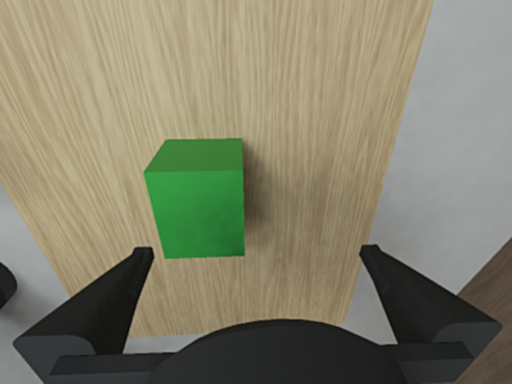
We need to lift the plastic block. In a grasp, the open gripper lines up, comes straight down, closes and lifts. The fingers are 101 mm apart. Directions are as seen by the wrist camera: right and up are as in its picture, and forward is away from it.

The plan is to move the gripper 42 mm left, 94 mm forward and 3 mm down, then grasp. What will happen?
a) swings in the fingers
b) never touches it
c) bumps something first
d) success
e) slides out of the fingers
d

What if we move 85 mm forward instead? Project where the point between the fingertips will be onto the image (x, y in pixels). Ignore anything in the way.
(258, 227)

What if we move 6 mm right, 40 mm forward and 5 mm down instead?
(267, 244)

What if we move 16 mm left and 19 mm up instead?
(227, 212)

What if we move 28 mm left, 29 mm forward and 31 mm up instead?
(212, 188)

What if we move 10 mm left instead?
(238, 250)

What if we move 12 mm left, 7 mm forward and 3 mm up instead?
(236, 241)

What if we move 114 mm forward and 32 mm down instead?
(257, 257)

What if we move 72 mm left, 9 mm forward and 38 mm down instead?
(121, 319)
